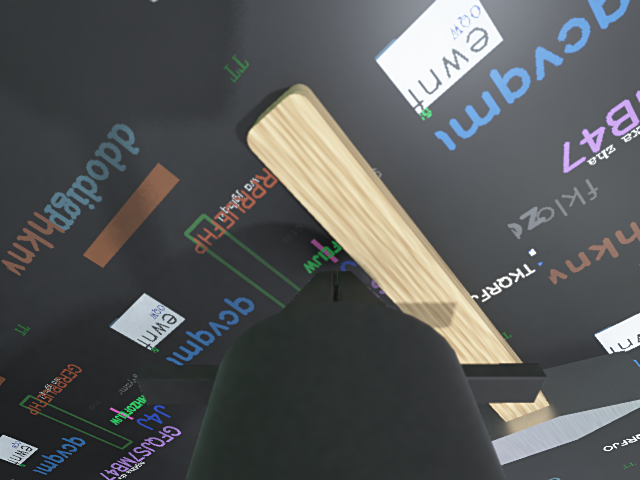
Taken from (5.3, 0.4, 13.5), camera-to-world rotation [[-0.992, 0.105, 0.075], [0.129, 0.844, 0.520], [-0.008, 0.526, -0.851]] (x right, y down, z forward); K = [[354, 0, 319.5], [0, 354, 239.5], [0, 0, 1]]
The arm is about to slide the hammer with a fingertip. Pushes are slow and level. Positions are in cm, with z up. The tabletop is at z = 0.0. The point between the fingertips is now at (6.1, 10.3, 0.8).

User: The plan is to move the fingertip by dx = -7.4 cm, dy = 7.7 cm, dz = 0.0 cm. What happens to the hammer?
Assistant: It slides, and turns clockwise by about 20° (seen from above).
